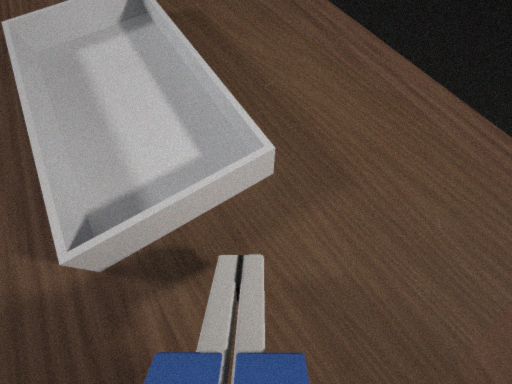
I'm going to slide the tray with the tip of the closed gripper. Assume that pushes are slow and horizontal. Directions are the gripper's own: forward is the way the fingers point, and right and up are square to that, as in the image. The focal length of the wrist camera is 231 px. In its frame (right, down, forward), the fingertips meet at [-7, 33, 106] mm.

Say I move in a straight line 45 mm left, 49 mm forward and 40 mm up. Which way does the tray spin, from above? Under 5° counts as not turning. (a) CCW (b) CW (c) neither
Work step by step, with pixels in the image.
The push goes from [241, 264] to [166, 151].
In the image, it goes mostly up.
The center of mass is at [127, 96]. Projected to the push's height, it's at [118, 82].
The push's line passes through the center of mass.
Pushing up, through the center of mass, slides it with almost no turn.
Answer: c
